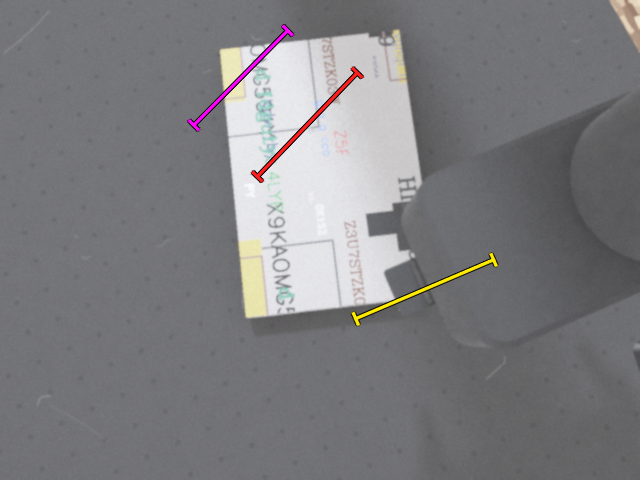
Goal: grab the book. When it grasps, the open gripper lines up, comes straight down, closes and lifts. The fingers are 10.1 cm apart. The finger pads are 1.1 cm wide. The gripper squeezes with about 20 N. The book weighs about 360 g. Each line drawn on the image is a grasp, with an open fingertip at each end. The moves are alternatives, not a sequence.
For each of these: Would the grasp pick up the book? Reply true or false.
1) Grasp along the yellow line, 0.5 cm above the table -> false
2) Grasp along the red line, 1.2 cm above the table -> false
